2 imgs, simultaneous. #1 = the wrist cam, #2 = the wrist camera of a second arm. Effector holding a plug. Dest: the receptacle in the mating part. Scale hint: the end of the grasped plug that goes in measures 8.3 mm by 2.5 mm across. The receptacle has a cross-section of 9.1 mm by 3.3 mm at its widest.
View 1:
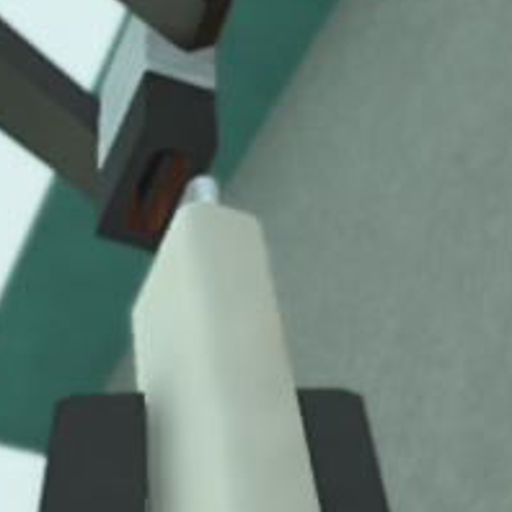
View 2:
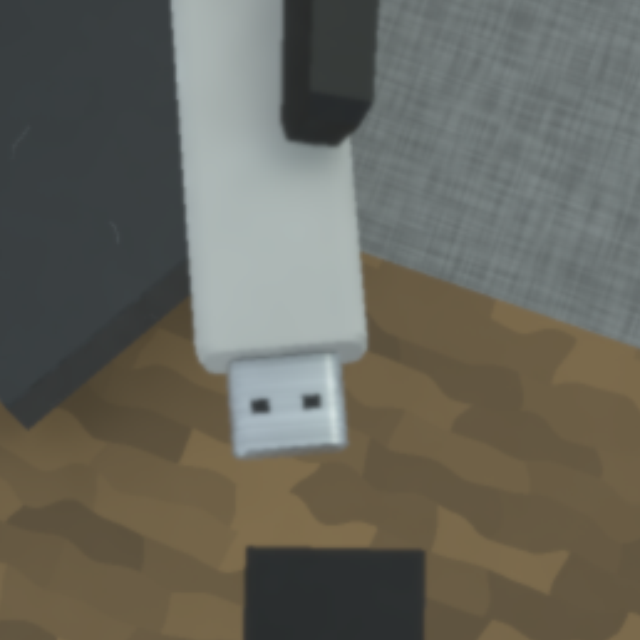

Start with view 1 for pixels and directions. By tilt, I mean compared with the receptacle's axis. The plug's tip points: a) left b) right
a
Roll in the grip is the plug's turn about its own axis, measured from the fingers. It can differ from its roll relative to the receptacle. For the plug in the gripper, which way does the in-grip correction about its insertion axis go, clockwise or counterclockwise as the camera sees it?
counterclockwise
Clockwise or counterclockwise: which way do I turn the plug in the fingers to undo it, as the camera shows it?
counterclockwise
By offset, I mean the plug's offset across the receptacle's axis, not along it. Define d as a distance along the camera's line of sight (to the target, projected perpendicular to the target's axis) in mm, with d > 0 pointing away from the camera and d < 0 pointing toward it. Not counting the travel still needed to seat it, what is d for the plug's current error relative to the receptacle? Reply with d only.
-2.7
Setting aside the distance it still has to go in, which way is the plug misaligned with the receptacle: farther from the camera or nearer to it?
Nearer
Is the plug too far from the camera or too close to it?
Too close to the camera, by 2.7 mm.
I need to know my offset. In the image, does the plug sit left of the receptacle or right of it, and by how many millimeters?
Right of it, 2.6 mm
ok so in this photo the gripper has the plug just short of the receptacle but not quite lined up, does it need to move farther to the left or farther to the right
farther to the left
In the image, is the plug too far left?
No
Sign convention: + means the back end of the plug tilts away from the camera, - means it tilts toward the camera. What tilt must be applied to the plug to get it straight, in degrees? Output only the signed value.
+5
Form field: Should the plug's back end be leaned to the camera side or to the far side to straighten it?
The back end should be leaned 5° to the far side.
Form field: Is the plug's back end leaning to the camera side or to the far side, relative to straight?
The back end leans 5° to the camera side.
